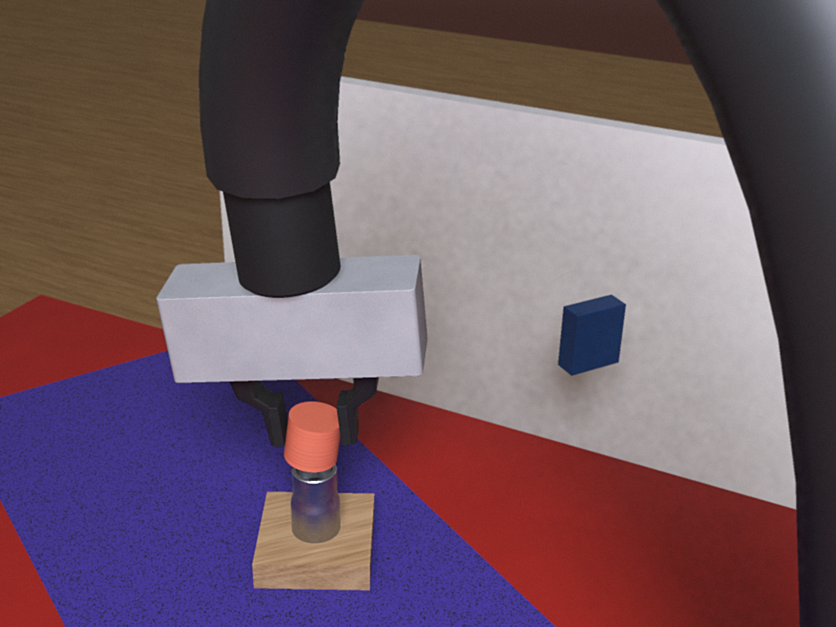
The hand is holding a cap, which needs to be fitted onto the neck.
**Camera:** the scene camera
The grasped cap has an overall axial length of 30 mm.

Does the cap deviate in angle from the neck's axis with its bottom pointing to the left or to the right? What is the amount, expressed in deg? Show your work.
Bottom at [310, 456]
20 mm back along its center line: [314, 429]
If it were straight, that would be at [309, 429]
The difference has a component of 4.6 px to the right
At about 1.63 px/mm, that's 4.6 / 1.63 = 2.8 mm
Its rear end leans asin(2.8 / 20) = 8° that way, so its bottom points to the left
=> Left, 8°
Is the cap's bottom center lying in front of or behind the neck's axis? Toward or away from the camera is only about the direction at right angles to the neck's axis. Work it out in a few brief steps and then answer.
Bottom at [310, 456], neck at [314, 468]
Gap along the axis ≈ 18.2 mm
Pushed straight on, it lands at [311, 479]
Its miss has a component of 10.9 px toward the viewer
Scale that way ≈ 0.95 px/mm
Offset = 10.9 / 0.95 = 11.5 mm
=> In front
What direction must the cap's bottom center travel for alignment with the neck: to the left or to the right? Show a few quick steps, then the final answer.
Bottom at [310, 456], neck at [314, 468]
Gap along the axis ≈ 18.2 mm
Pushed straight on, it lands at [311, 479]
Its miss has a component of 3.5 px to the left
Scale that way ≈ 1.58 px/mm
Offset = 3.5 / 1.58 = 2.2 mm
=> Right
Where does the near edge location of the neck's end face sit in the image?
[314, 481]
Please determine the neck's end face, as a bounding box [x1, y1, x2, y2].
[292, 456, 335, 481]
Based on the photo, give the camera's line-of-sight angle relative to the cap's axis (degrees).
54°
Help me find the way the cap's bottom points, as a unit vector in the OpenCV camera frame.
[-0.16, 0.87, 0.46]
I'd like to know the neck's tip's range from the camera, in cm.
69.9 cm
